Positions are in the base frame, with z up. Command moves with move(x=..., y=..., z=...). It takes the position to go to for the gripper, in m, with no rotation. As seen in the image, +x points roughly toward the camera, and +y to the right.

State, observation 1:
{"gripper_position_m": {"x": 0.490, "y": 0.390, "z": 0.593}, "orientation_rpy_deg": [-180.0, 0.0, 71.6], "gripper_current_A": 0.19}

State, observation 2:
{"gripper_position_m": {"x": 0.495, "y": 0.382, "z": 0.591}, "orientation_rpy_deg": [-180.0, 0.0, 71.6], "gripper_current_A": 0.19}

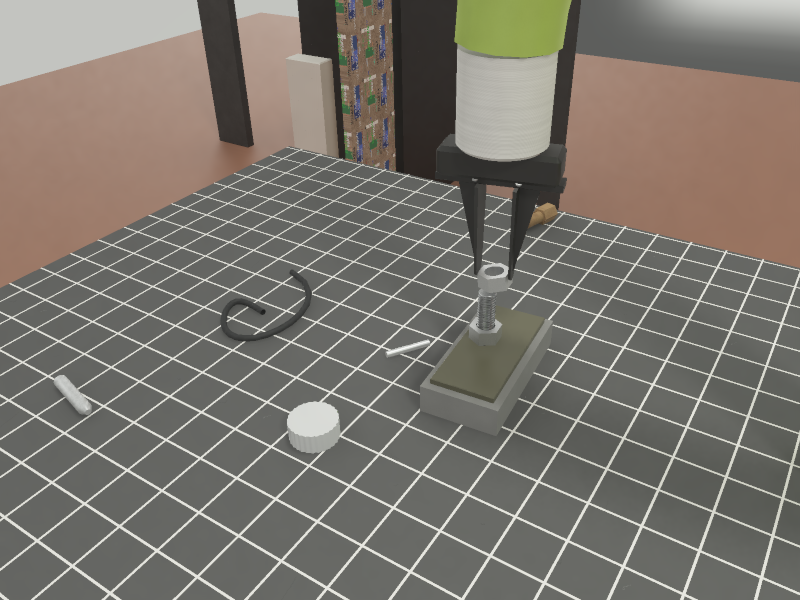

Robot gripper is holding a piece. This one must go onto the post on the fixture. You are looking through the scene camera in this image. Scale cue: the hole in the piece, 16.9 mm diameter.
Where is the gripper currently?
{"x": 0.495, "y": 0.382, "z": 0.591}
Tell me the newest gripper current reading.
0.19 A
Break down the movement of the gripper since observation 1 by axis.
{"x": 0.005, "y": -0.008, "z": -0.002}
